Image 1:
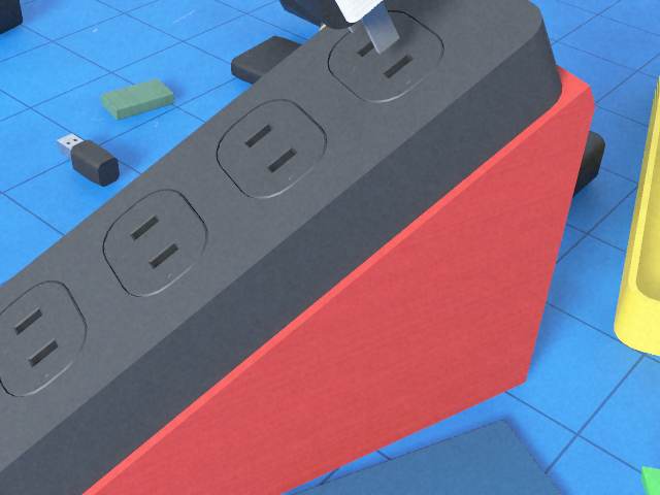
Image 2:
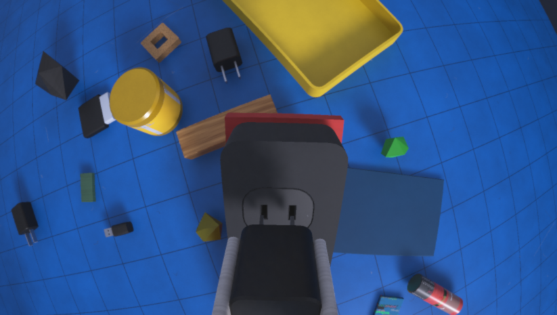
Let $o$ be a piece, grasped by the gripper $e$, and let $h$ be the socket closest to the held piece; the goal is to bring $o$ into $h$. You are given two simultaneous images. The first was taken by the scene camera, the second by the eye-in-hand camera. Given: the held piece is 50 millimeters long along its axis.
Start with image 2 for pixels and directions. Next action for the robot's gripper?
It's lined up and straight, so push it straight in.
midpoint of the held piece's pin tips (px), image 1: (375, 35)
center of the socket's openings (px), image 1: (383, 54)
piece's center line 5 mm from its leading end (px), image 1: (368, 21)
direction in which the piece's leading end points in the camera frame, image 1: [0.38, 0.53, 0.75]
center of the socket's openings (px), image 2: (278, 212)
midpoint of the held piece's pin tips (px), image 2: (277, 220)
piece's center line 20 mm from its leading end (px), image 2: (276, 253)
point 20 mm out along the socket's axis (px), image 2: (277, 242)
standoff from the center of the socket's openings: 7 mm
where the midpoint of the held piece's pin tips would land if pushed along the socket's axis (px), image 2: (277, 211)
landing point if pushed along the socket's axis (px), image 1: (383, 53)
